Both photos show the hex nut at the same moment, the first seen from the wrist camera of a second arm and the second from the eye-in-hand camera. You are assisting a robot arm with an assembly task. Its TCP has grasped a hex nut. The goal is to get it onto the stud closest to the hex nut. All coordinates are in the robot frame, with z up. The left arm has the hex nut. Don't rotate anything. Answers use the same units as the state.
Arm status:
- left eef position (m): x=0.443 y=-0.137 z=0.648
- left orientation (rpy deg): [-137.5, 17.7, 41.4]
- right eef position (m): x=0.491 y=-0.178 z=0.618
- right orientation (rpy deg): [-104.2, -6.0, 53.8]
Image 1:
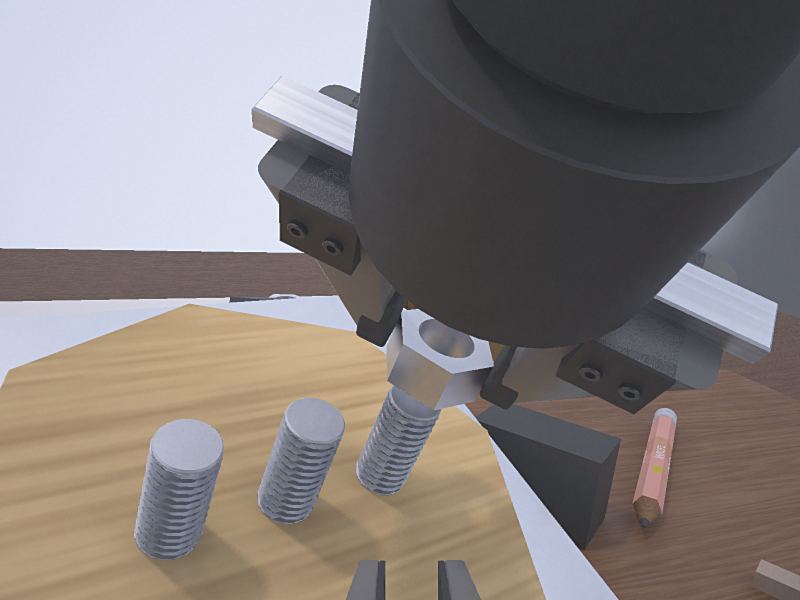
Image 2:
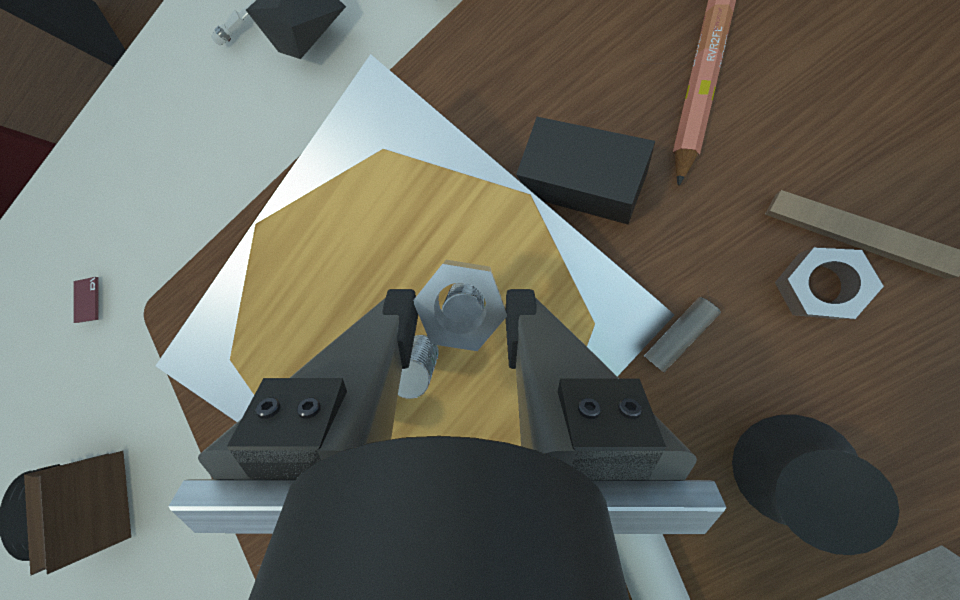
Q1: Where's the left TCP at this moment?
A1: x=0.443 y=-0.137 z=0.648
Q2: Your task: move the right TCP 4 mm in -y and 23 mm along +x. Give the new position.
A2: x=0.514 y=-0.182 z=0.618
